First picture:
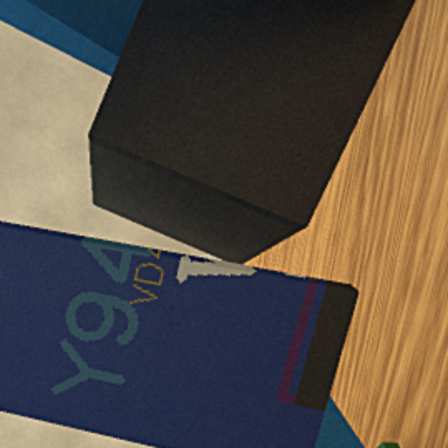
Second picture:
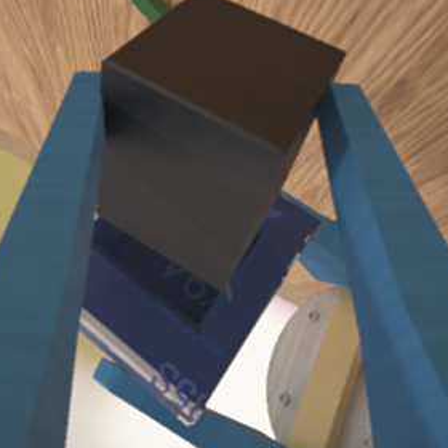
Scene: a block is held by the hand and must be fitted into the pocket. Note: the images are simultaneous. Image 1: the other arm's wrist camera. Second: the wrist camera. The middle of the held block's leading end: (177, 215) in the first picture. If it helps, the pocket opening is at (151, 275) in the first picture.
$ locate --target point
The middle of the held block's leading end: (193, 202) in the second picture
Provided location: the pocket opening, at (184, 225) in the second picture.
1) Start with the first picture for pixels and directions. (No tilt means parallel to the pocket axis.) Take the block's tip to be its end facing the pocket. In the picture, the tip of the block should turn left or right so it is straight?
right
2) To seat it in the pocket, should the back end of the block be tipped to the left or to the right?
left
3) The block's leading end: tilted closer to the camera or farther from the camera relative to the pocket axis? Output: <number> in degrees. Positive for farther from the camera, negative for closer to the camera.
-3
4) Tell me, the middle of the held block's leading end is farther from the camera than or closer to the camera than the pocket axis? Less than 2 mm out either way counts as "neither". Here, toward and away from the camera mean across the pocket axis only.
neither
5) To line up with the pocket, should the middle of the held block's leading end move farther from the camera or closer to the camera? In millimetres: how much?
Farther, 0.1 mm
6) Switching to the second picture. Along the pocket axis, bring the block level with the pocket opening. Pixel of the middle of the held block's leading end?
(190, 219)
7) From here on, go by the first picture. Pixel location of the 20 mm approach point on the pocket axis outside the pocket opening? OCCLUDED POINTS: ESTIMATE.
(177, 159)
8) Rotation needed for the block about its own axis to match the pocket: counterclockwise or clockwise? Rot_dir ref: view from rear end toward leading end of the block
Clockwise
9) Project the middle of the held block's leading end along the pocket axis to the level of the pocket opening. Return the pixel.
(163, 277)
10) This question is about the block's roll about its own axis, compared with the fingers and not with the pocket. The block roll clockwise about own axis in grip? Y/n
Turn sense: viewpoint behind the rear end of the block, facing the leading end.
Yes
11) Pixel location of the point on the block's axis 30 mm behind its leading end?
(252, 45)
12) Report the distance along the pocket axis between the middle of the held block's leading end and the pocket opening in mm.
10.8 mm
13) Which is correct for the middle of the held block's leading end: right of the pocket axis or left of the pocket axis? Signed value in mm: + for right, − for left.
2.2
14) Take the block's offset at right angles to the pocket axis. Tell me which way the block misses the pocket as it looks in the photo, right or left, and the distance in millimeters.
Right, 2.2 millimeters
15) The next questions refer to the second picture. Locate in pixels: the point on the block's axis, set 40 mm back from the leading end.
(227, 80)
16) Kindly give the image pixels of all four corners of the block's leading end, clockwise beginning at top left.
(172, 135), (277, 192), (220, 289), (99, 214)
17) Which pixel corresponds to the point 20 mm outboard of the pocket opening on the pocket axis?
(191, 192)
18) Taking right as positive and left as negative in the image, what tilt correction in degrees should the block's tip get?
2°
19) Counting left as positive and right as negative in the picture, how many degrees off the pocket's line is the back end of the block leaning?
-2°
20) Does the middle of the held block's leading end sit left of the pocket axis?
No
